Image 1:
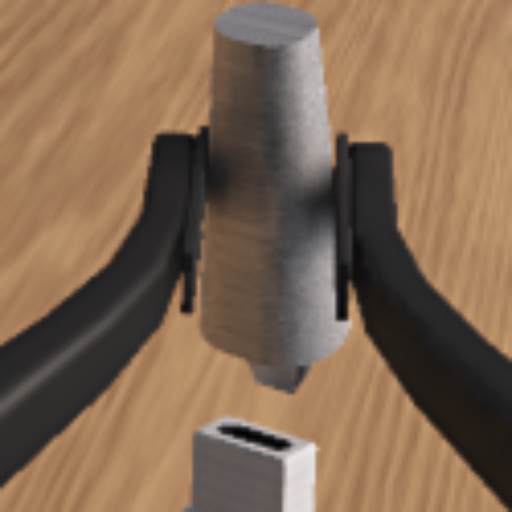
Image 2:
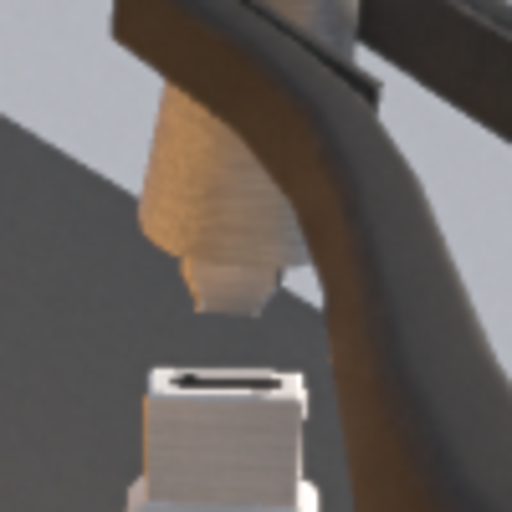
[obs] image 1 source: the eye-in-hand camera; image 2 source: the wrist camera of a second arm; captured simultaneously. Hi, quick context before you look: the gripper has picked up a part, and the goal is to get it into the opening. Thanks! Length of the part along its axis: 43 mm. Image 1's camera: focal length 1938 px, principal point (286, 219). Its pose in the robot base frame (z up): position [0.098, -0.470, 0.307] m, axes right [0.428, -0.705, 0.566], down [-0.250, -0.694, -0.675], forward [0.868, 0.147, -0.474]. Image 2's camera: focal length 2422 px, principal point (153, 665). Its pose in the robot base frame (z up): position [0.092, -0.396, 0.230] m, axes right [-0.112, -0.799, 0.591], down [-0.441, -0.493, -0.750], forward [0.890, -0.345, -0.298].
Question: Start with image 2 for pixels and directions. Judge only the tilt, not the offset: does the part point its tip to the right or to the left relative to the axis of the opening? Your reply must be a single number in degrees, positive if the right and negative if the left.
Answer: -5

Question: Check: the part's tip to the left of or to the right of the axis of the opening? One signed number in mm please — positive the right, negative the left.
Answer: 0

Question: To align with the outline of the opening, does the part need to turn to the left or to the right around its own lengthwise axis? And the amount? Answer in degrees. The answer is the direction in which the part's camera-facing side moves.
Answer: Left, 4°

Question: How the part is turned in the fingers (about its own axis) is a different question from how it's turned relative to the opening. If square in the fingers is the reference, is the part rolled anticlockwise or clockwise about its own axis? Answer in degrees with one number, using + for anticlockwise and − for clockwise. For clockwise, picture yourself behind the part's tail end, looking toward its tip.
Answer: -29

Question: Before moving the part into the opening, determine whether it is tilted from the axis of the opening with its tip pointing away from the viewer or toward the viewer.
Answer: Away
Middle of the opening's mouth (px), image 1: (254, 436)
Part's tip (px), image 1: (276, 385)
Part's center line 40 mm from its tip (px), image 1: (266, 48)
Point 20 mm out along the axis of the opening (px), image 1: (263, 256)
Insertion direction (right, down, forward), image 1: [-0.05, 0.95, 0.30]
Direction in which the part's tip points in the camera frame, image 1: [0.02, 0.84, 0.54]
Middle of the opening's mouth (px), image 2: (225, 382)
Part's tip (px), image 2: (228, 308)
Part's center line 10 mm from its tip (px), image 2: (243, 195)
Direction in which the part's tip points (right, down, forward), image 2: [-0.09, 0.75, 0.65]
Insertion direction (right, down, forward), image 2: [-0.01, 0.90, 0.44]
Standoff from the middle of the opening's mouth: 5 mm
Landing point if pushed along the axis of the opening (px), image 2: (226, 367)
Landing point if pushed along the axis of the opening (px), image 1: (273, 426)

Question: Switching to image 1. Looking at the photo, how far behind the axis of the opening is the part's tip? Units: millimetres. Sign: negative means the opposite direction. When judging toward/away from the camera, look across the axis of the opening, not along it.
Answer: +3

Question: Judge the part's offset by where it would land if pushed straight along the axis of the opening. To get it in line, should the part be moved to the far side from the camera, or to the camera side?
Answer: To the camera side, 3 mm.
